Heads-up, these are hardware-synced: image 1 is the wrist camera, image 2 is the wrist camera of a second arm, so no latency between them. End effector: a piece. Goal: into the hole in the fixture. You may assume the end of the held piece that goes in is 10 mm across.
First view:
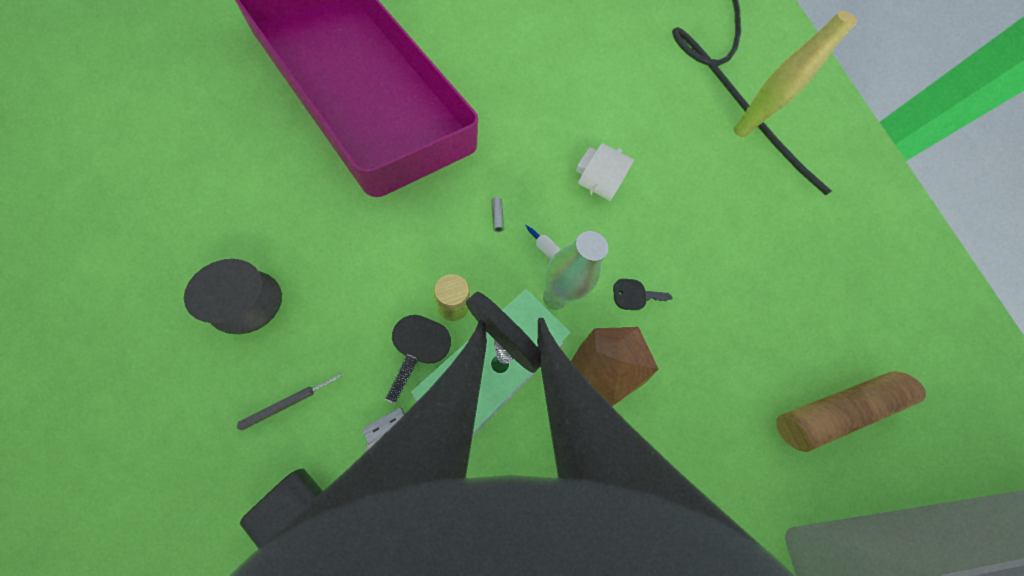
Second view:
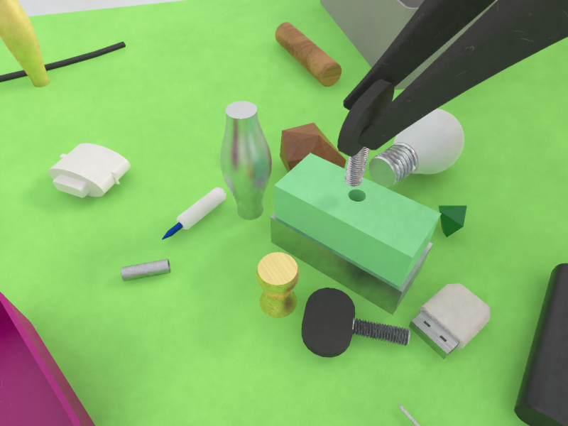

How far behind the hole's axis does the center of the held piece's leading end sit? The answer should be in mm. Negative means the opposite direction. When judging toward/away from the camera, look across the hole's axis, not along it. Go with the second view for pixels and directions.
0.6
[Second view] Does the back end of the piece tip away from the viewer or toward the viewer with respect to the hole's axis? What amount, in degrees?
toward, 7°
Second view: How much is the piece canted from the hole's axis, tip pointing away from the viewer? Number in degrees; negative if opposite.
7
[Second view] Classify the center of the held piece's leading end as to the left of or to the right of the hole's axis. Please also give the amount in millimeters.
left, 3.7 mm
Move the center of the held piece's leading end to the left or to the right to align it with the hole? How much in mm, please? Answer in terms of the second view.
right, 3.7 mm
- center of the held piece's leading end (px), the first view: (505,354)
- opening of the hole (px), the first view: (500,364)
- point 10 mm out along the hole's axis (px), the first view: (501,360)
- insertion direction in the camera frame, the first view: [-0.13, 0.37, 0.92]
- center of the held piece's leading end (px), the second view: (353,180)
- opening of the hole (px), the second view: (357,195)
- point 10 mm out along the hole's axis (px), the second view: (359,182)
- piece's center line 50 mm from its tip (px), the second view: (368,110)
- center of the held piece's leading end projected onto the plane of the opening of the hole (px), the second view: (350,193)
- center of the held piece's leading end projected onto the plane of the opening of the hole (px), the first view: (503,358)
